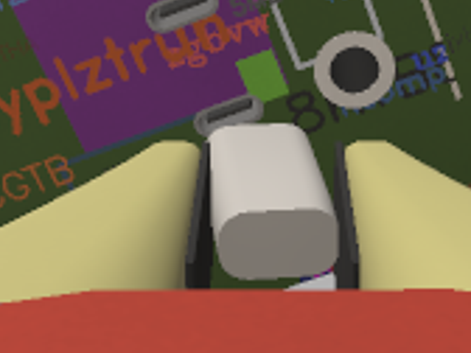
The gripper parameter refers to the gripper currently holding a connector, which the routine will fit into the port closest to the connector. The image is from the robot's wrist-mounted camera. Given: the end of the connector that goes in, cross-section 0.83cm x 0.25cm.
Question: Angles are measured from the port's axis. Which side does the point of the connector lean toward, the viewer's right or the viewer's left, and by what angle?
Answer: The viewer's left, 5.9°

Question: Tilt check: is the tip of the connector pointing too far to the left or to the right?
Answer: left

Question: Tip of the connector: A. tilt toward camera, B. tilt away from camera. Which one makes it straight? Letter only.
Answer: A

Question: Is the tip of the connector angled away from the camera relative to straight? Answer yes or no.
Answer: yes

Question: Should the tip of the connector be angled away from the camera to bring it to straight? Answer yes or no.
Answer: no

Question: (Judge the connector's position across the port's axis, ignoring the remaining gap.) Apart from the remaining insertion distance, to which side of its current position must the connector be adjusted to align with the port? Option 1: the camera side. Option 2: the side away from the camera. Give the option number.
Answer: 2

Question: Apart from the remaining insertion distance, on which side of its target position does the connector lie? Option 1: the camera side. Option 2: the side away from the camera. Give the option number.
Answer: 1

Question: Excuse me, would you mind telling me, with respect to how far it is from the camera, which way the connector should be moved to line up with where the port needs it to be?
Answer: Farther from the camera

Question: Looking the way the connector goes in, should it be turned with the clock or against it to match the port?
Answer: Against it

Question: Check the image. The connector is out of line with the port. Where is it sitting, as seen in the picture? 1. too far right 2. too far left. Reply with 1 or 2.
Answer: 1

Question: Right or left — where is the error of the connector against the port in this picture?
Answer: Right

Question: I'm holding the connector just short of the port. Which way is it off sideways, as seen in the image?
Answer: Right.
